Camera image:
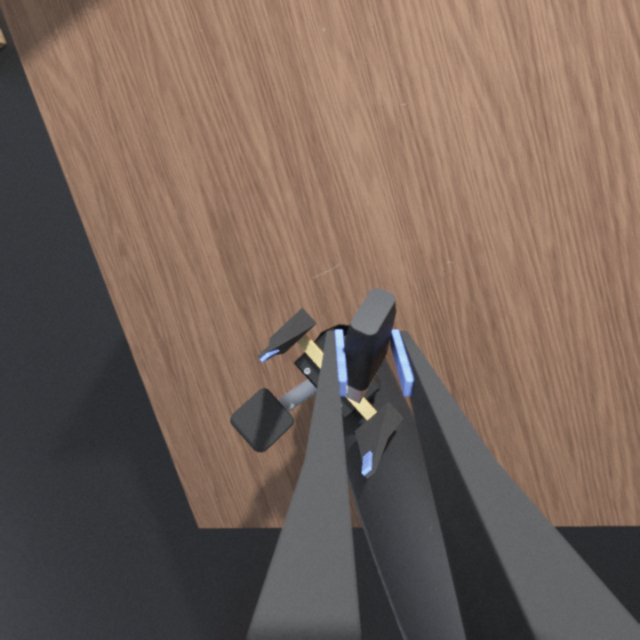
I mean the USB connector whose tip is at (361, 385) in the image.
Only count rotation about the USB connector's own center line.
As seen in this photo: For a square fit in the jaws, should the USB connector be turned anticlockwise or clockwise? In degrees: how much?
29 degrees anticlockwise
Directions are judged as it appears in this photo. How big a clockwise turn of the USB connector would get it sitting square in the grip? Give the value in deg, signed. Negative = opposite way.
-29
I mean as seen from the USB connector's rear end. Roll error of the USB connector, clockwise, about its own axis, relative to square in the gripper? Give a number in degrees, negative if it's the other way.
29
